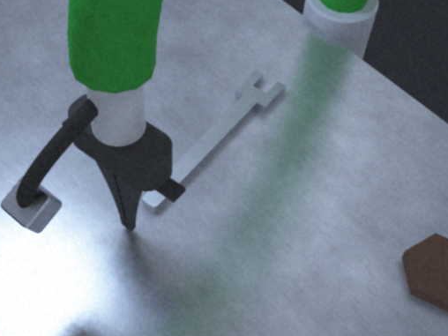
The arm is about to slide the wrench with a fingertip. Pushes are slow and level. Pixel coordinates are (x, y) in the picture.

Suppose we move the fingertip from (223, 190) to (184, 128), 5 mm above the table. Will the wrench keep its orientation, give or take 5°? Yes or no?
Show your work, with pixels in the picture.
In the picture, it goes mostly up.
The center of mass is at (219, 133).
The push's line passes left of the center of mass.
Pushing up, left of the center of mass, turns it clockwise.
Answer: No
